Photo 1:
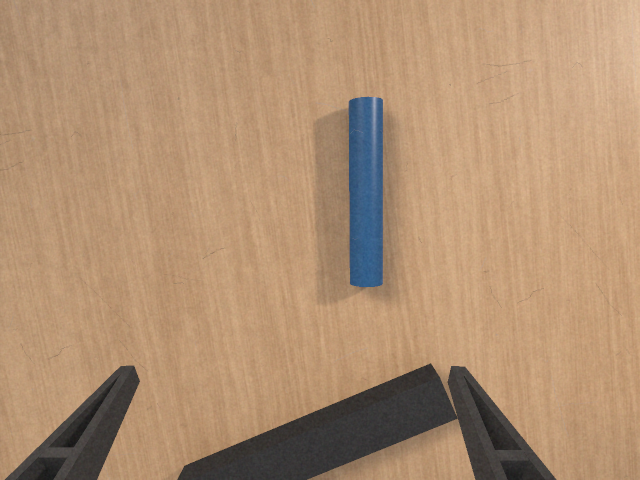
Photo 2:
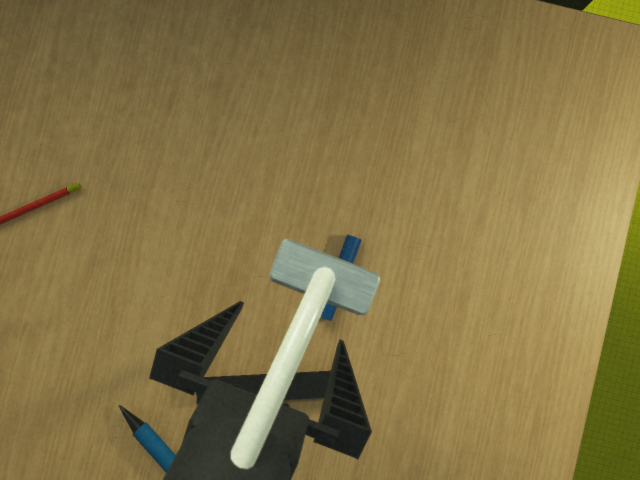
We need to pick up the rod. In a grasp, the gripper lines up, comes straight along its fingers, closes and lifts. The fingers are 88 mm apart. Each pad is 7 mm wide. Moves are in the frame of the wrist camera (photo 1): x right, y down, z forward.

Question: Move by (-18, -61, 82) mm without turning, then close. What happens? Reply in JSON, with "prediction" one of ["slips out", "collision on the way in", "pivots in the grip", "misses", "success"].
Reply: {"prediction": "collision on the way in"}
